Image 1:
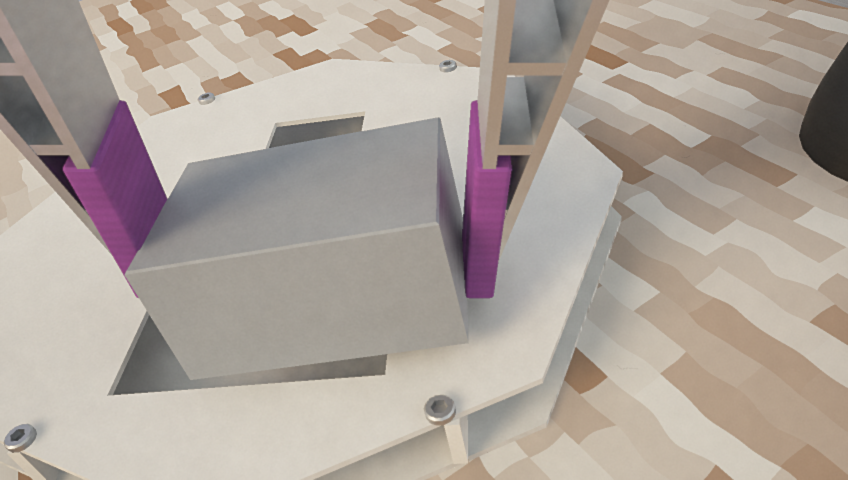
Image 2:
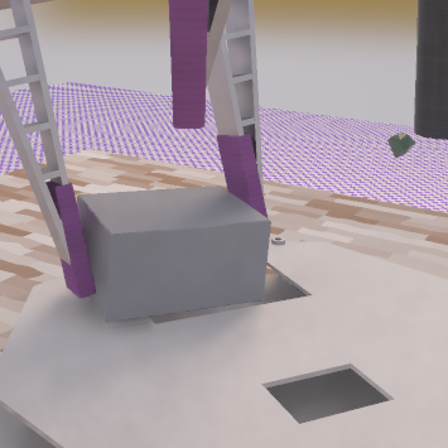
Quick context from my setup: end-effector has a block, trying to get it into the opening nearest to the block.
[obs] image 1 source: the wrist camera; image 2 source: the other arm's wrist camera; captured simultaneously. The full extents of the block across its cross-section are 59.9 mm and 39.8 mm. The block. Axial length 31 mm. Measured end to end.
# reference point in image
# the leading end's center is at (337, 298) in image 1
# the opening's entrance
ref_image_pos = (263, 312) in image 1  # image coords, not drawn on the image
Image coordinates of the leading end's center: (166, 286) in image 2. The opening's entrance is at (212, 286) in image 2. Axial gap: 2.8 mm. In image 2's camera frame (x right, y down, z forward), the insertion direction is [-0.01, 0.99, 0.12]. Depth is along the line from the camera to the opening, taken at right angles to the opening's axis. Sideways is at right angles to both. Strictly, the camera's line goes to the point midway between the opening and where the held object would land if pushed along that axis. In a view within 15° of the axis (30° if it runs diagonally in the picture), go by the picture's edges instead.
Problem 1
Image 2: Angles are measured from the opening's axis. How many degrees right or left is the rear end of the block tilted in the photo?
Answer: 4° right.
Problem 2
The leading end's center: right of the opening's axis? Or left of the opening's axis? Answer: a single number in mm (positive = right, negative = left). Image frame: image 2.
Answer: -17.4
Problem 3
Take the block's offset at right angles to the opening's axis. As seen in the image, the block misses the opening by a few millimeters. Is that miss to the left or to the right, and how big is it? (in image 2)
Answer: To the left, 17.4 mm
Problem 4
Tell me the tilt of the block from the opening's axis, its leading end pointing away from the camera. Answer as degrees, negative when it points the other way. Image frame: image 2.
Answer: 2
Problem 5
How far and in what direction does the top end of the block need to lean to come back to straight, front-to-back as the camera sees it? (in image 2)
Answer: 2° away from the camera
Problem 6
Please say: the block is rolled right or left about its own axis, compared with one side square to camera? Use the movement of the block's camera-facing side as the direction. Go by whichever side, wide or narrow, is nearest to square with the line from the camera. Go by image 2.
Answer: Right
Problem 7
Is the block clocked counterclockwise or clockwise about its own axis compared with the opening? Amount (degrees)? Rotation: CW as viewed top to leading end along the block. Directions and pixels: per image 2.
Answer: 1 degree counterclockwise
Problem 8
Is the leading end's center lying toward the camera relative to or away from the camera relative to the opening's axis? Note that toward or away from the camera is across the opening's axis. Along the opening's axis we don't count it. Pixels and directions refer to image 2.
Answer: Toward
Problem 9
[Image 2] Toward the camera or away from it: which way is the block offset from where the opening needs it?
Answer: Toward
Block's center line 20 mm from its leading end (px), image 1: (310, 229)
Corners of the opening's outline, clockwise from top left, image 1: (168, 264), (398, 241), (385, 374), (106, 395)
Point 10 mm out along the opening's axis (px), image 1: (249, 282)
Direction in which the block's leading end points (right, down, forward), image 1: [0.21, 0.78, 0.59]
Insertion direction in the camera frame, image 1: [0.16, 0.75, 0.64]
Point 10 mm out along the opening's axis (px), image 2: (213, 260)
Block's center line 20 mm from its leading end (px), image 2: (170, 235)
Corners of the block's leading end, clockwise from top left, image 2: (74, 272), (214, 257), (261, 300), (106, 322)
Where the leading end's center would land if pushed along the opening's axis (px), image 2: (166, 293)
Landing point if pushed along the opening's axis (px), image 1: (340, 306)
